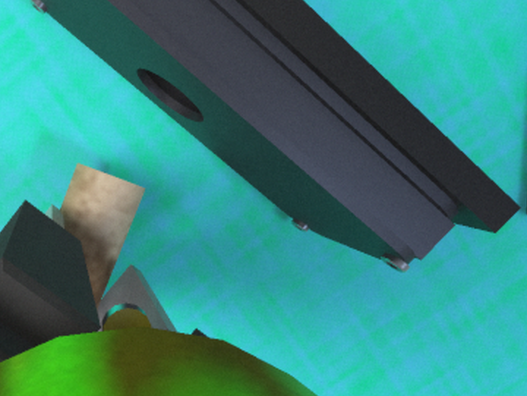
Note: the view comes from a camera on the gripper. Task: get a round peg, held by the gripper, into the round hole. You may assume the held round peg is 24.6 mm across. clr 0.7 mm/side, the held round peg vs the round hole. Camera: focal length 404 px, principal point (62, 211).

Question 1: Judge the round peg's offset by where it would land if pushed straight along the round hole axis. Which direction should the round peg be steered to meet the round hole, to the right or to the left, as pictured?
It should be steered to the left.

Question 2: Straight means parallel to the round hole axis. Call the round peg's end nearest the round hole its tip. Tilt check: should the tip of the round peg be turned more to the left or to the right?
right

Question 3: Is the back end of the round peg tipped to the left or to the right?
right

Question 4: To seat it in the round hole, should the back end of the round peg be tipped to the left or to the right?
left

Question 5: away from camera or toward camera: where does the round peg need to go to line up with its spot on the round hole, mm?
toward camera, 6.5 mm

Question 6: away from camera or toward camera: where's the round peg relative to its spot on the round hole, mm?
away from camera, 6.5 mm

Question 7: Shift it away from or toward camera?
Toward
